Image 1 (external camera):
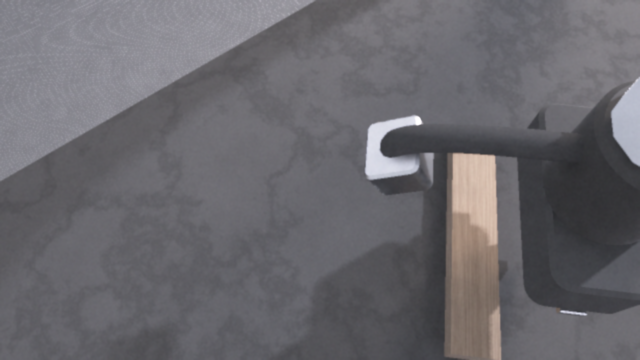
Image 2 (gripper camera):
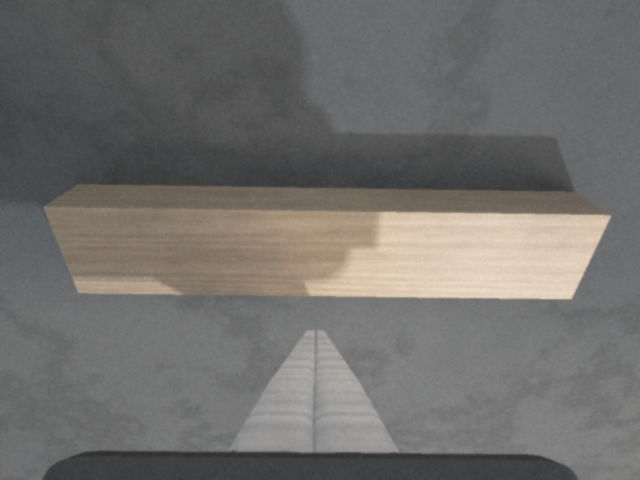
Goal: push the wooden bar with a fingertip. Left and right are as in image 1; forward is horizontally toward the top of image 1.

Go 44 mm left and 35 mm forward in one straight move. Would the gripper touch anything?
Yes
